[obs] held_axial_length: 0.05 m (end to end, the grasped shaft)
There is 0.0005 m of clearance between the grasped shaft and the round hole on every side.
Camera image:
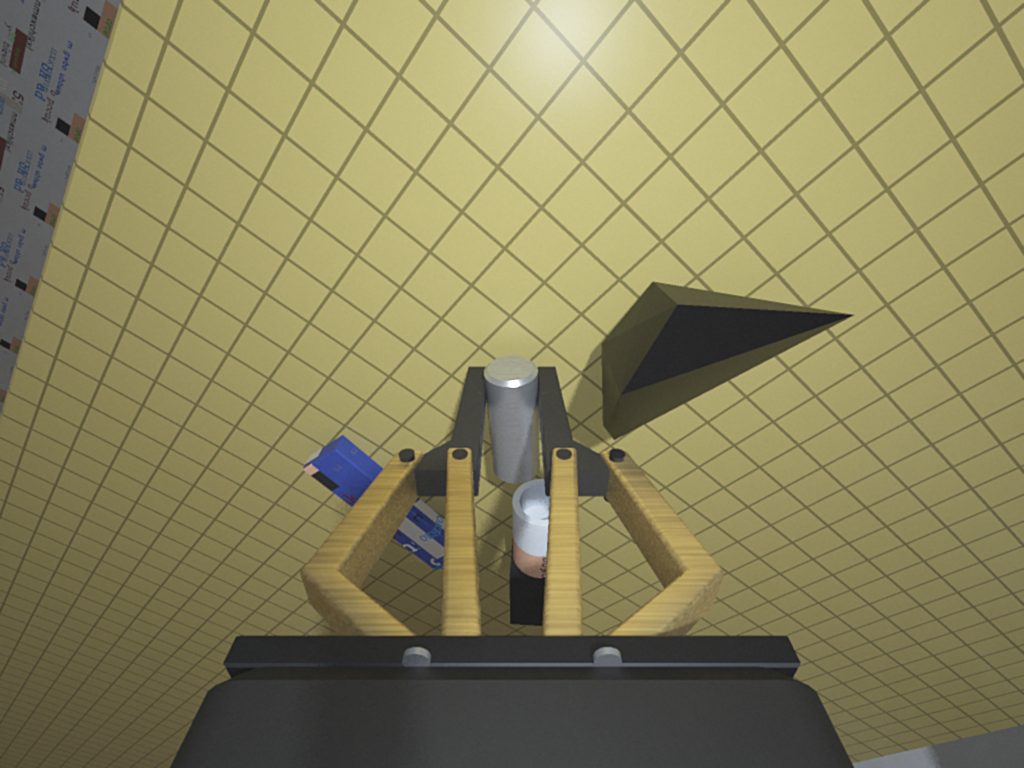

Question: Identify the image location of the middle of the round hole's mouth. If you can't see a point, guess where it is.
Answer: (542, 501)
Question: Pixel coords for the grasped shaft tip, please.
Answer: (516, 468)
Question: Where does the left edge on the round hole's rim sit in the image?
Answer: (519, 500)
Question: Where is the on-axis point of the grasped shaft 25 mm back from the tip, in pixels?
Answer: (513, 422)
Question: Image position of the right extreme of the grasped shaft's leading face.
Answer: (536, 468)
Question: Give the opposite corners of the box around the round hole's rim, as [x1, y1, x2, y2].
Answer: [519, 484, 565, 519]
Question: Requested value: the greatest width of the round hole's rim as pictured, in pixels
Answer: 46
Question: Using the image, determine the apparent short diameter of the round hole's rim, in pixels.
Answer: 35
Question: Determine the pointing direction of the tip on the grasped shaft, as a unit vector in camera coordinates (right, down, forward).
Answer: [0.05, 0.81, 0.58]
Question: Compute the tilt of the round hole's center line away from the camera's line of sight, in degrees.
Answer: 41
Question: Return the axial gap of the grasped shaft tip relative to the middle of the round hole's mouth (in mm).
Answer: 21.1
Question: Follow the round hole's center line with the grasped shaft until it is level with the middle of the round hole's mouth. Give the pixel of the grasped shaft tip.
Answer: (516, 502)
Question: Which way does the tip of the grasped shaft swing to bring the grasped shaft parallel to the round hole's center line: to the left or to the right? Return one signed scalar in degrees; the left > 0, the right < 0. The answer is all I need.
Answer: 2
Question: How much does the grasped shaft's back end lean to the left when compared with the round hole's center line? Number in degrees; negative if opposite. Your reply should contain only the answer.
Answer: 2
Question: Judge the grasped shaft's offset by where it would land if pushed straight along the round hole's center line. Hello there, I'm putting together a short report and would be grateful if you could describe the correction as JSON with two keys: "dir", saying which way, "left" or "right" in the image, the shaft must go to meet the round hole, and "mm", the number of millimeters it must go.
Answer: {"dir": "right", "mm": 11.4}
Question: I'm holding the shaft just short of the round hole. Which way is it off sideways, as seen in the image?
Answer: Left.
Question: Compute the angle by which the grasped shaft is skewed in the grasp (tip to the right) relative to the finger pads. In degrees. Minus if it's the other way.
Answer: 3
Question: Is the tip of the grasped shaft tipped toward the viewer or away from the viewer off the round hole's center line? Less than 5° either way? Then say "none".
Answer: none
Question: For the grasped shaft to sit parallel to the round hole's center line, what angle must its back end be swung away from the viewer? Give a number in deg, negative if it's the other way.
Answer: 0
